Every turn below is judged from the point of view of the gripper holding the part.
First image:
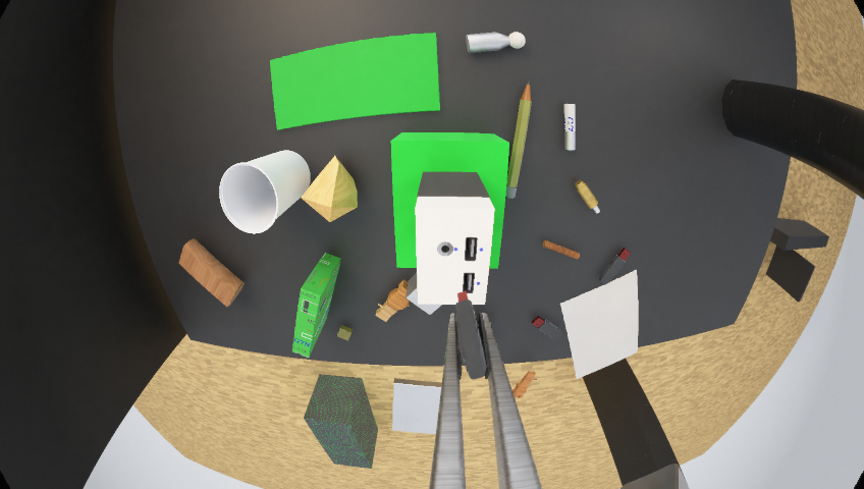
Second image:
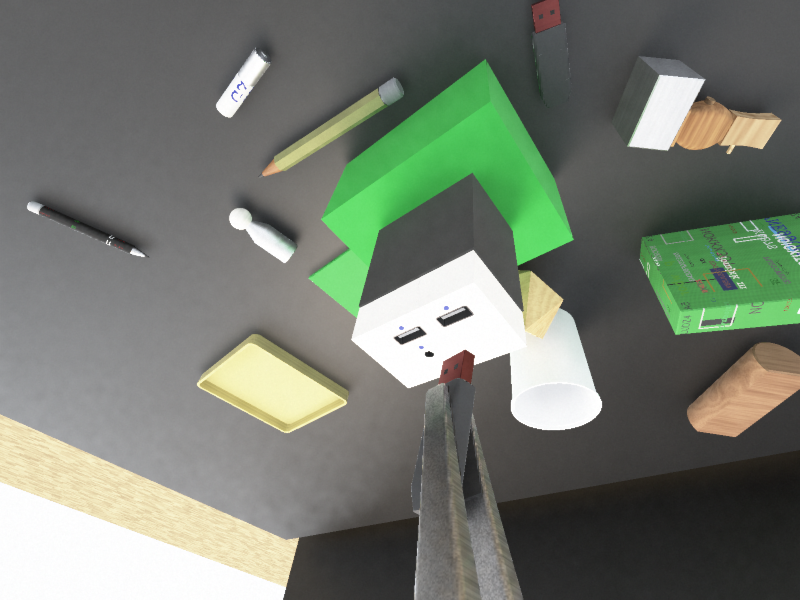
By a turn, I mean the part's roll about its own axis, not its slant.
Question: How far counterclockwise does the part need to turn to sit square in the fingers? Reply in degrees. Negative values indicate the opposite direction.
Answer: -17
